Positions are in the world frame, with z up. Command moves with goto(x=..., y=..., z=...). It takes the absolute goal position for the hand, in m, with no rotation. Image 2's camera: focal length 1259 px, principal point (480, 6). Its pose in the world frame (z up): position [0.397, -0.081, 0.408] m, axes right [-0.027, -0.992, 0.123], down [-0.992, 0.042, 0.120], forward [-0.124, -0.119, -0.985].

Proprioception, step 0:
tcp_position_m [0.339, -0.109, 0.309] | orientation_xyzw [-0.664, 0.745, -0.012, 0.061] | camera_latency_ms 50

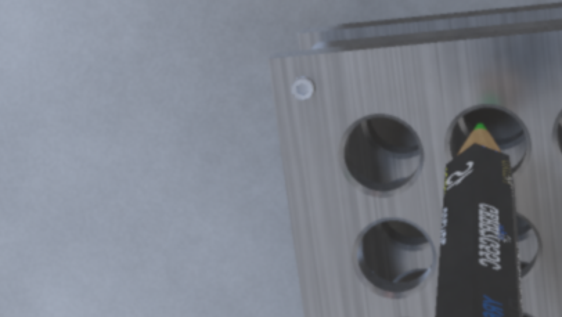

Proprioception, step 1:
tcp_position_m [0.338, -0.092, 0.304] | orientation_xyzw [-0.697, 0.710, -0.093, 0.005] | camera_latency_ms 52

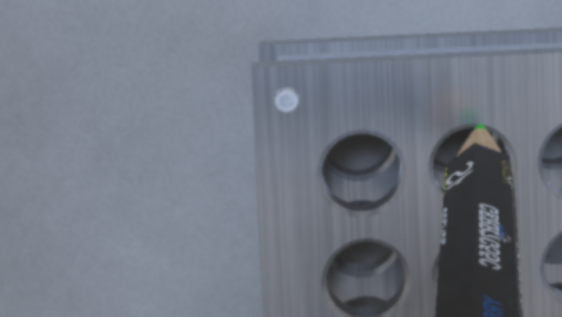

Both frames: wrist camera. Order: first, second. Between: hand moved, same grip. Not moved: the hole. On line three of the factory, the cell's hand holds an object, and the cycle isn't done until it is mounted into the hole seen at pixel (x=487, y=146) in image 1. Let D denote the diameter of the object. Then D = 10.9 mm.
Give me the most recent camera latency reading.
52 ms
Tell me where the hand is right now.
[0.338, -0.092, 0.304]
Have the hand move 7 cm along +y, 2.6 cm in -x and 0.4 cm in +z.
goto(x=0.312, y=-0.022, z=0.308)
